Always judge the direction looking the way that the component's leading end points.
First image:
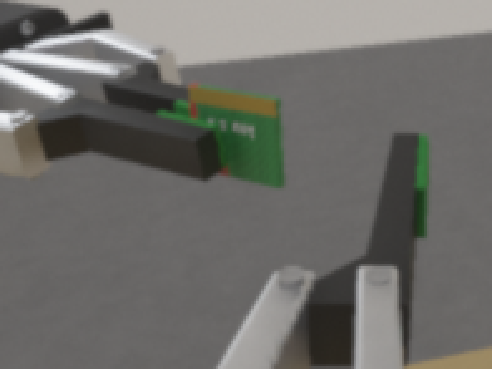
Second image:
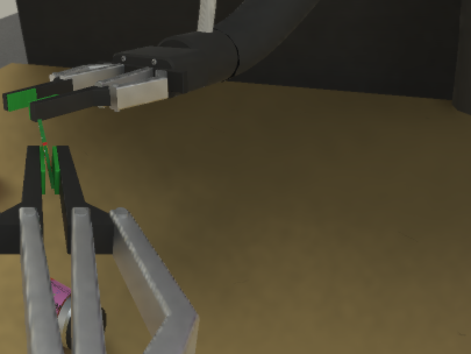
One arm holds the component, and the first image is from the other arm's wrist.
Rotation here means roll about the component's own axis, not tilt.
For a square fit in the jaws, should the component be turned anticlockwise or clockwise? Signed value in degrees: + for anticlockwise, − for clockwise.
-11
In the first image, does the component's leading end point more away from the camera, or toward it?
Toward
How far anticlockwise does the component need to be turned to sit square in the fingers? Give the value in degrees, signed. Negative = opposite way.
-11
